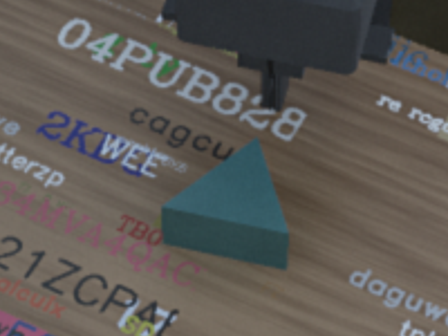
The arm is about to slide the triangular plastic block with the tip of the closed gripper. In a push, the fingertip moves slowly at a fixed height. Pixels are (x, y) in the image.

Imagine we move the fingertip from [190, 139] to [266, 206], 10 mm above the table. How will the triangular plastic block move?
It slides, and turns clockwise by about 50° (seen from above).
